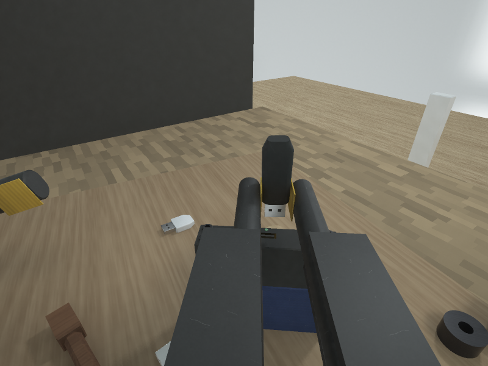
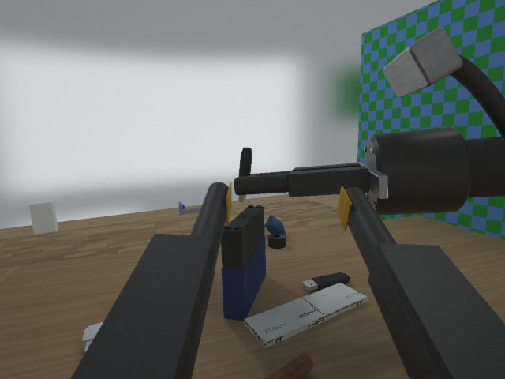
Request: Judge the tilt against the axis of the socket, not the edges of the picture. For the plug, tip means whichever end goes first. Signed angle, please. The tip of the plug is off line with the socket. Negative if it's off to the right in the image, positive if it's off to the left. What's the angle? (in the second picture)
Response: 7°
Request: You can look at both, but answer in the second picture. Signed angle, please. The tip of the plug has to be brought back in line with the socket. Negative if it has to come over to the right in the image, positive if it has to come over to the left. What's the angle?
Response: -7°
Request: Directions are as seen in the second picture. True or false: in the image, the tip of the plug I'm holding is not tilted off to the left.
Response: False
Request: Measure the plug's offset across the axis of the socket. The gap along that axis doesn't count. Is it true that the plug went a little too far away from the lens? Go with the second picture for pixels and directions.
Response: Yes
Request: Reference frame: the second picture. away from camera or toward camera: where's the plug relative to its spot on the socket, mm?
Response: away from camera, 4.6 mm
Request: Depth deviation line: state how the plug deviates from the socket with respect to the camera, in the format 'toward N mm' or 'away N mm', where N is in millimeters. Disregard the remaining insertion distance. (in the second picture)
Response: away 4.6 mm
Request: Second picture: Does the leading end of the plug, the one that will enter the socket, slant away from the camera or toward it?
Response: away
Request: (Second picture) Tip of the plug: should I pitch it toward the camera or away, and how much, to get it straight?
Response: Toward, 4°
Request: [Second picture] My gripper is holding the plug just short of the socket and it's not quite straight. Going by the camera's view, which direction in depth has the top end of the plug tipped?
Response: Toward the camera
